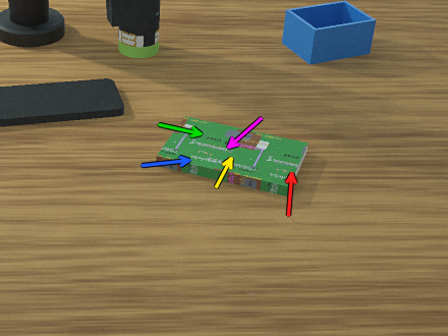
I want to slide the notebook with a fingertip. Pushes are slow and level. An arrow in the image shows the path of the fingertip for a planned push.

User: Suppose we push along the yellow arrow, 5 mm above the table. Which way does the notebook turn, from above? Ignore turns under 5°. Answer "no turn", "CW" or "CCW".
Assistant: no turn
